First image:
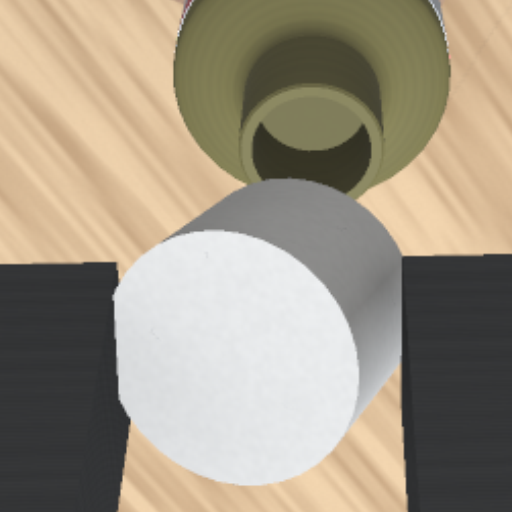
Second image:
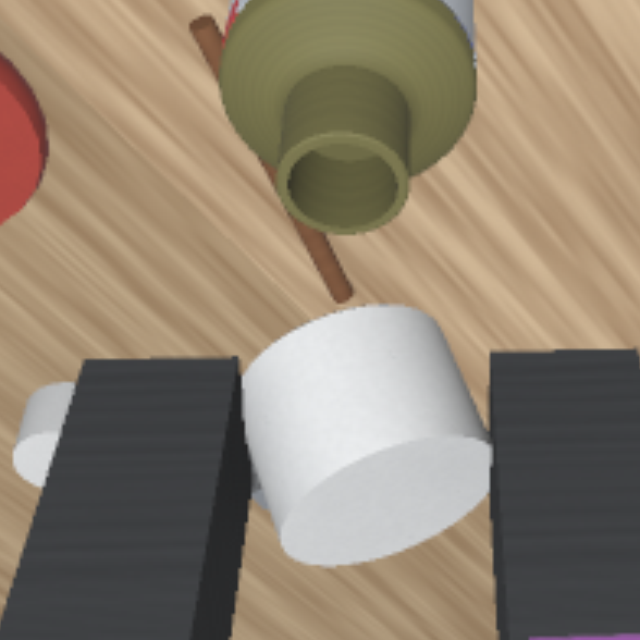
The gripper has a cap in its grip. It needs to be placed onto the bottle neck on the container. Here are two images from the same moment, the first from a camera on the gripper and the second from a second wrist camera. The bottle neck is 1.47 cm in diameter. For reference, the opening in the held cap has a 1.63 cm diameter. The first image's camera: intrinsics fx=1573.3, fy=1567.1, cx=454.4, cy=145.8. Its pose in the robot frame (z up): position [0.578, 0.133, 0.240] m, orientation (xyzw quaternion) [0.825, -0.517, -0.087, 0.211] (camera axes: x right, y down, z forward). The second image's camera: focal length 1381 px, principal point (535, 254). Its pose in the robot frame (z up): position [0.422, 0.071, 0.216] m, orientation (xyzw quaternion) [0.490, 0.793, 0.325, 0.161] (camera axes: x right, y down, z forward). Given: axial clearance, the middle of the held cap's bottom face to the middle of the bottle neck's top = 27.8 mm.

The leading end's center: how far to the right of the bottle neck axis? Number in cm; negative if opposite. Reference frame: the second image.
0.1
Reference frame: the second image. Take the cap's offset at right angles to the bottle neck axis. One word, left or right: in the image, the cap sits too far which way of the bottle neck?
right
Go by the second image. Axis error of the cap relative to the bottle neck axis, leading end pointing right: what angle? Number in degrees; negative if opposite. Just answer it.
-21
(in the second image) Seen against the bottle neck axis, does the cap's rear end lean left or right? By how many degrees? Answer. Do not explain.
right, 21 degrees
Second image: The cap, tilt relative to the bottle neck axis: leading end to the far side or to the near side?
near side
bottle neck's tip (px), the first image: (311, 150)
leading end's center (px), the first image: (298, 294)
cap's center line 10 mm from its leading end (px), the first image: (253, 337)
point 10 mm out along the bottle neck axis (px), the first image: (310, 197)
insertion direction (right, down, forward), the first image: [-0.07, -0.44, 0.90]
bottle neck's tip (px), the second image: (343, 186)
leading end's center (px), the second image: (341, 371)
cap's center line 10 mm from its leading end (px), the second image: (375, 458)
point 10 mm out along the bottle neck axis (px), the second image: (339, 247)
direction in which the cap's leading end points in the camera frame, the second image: [-0.39, -0.75, 0.54]
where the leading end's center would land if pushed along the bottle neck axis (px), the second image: (351, 186)
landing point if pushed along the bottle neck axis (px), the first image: (302, 150)
